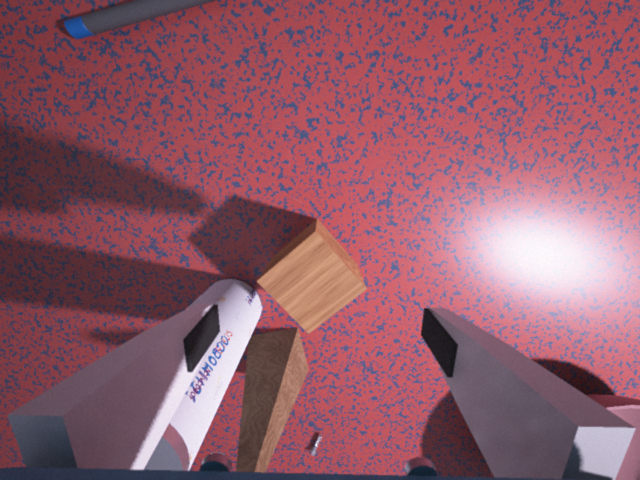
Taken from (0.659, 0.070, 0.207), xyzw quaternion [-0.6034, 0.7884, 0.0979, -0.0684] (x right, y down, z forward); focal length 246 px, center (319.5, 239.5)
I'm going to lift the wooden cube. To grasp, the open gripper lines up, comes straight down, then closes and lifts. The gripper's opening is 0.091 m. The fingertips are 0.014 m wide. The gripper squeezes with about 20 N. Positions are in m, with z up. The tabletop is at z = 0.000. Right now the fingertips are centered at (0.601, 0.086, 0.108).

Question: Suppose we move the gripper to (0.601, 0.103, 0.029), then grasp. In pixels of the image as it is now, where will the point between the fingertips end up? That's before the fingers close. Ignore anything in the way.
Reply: (300, 267)

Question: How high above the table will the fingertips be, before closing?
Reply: 0.029 m

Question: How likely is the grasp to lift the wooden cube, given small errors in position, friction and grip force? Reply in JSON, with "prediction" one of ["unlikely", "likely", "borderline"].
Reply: {"prediction": "borderline"}

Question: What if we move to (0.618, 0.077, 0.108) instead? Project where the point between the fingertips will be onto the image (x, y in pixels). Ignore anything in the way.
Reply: (332, 279)

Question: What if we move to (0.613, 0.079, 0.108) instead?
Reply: (329, 290)

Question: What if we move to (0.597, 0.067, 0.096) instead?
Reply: (360, 303)

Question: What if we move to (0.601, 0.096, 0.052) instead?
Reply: (307, 276)
